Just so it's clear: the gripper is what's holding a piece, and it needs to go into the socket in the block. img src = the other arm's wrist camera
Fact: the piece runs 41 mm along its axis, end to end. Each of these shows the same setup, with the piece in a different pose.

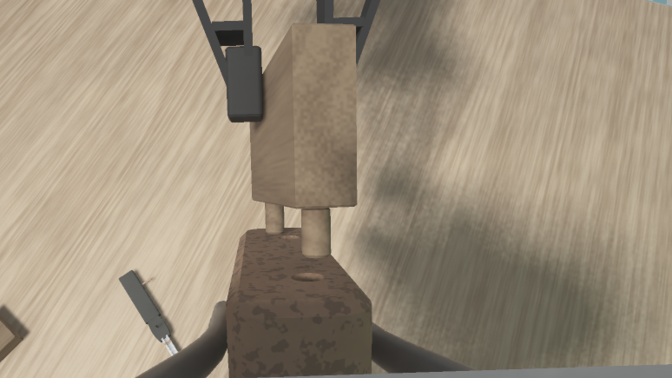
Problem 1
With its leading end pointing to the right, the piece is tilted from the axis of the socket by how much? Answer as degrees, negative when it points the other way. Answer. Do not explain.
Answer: 0
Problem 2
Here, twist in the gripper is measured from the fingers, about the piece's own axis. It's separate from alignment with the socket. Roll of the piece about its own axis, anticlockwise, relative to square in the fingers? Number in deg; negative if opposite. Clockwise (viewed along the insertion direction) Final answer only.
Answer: 8
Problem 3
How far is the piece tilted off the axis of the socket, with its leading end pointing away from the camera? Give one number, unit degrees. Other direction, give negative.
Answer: -3
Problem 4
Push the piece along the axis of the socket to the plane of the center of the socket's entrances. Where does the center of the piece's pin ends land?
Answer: (291, 247)
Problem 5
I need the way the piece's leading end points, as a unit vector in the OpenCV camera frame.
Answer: [0.03, 0.99, 0.10]

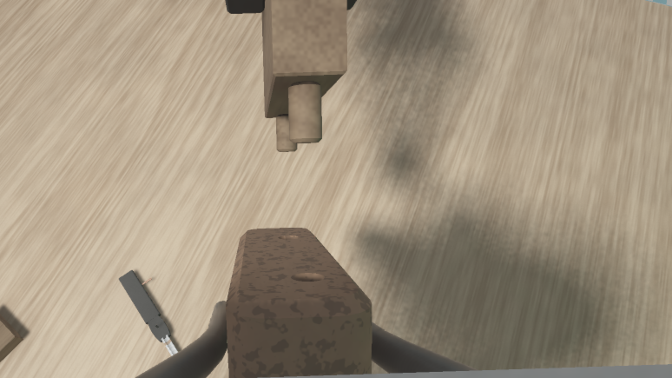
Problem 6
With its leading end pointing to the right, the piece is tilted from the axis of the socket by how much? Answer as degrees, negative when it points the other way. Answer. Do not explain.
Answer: 0
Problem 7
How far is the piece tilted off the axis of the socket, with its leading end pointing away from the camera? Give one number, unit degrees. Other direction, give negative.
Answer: 0
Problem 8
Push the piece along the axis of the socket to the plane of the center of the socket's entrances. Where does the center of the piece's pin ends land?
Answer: (296, 253)
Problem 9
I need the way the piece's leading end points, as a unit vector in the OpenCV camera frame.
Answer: [0.03, 0.99, 0.15]

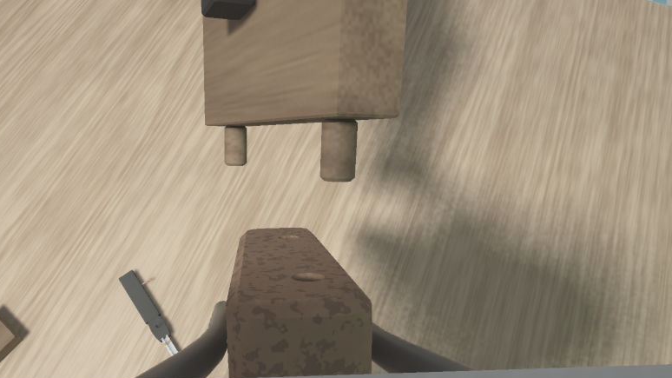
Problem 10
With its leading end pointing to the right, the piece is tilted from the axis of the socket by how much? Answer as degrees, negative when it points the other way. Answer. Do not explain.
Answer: -2
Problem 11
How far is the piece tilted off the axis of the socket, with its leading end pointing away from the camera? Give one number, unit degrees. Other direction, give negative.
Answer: 3
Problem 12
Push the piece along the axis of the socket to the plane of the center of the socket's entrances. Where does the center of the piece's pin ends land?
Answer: (277, 259)
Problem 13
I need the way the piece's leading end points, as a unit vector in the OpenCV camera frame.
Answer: [-0.01, 0.98, 0.21]

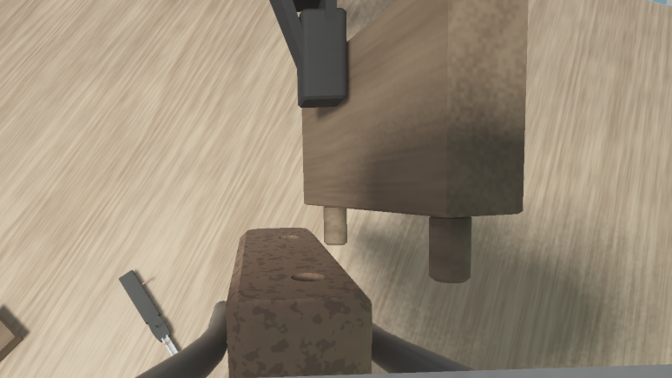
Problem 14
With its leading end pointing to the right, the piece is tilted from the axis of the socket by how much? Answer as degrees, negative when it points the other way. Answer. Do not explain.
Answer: 1
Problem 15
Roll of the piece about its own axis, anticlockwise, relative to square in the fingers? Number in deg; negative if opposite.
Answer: 12
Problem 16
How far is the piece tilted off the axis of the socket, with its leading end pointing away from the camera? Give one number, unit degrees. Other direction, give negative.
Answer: -3
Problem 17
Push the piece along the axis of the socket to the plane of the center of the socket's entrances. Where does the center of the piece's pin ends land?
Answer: (378, 265)
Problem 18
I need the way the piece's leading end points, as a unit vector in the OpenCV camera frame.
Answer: [0.03, 0.99, 0.10]

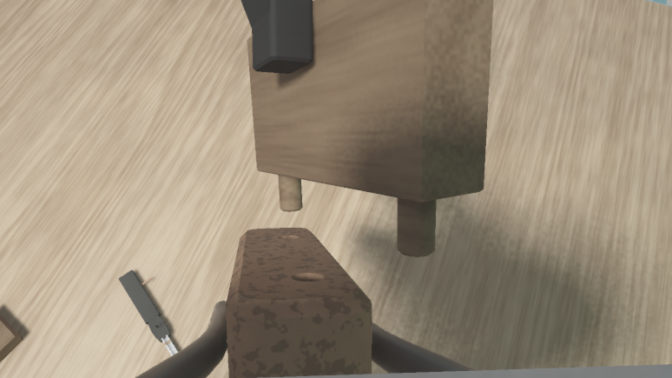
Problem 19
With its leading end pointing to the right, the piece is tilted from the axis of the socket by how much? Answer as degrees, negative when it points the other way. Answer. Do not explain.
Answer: 2
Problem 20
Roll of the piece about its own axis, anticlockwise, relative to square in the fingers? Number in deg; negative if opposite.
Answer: 0
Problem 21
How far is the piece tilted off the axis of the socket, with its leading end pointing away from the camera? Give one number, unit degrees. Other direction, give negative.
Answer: 6
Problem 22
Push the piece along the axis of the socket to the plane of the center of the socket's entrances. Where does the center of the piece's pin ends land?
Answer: (339, 261)
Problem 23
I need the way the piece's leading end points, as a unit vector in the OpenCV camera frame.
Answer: [0.08, 0.97, 0.24]

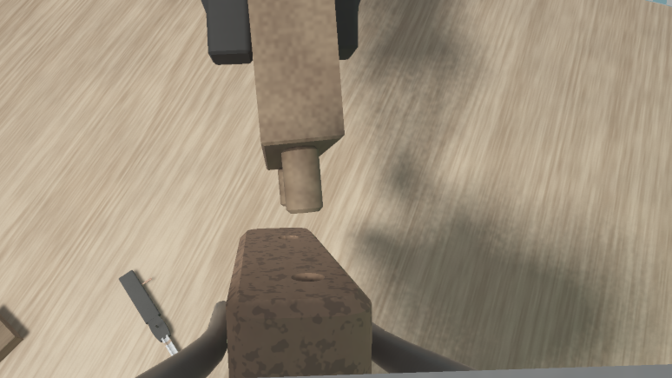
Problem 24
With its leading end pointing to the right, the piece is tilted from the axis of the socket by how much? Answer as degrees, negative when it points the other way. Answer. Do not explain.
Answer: 4
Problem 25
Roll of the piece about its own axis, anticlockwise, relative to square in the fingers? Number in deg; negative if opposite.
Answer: 0
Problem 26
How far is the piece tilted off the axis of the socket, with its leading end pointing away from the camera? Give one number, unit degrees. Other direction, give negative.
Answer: -4
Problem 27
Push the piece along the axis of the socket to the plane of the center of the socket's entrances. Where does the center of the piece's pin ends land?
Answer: (297, 262)
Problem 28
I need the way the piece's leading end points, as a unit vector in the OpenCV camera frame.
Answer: [0.09, 0.99, 0.08]

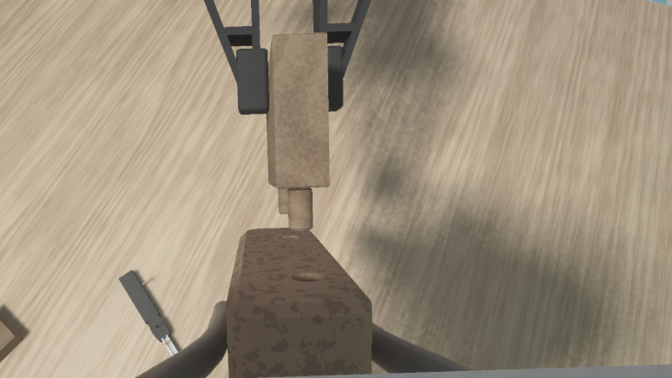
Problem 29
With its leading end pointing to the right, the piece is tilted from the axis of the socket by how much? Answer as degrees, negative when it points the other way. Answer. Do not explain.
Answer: 0
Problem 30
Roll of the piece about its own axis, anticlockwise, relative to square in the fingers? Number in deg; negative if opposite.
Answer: 0
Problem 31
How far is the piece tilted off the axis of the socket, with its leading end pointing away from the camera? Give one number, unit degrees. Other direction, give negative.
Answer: -1
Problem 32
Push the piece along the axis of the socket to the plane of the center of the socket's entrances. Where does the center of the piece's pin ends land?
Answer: (293, 236)
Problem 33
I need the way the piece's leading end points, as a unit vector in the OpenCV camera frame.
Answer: [0.04, 0.99, 0.12]

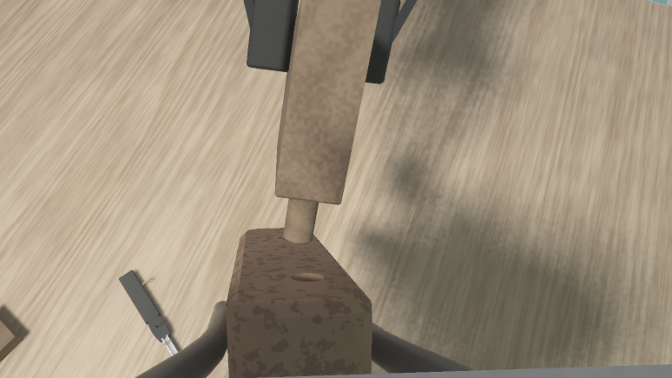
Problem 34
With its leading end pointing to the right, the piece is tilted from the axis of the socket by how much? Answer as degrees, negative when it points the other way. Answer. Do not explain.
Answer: -10
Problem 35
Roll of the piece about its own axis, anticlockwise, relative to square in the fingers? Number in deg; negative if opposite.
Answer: 10
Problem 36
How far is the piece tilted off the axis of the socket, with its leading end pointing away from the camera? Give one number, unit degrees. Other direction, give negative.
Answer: 11
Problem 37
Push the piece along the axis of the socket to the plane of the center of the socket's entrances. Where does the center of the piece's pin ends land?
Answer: (294, 248)
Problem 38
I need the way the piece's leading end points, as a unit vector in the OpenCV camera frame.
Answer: [-0.12, 0.93, 0.34]
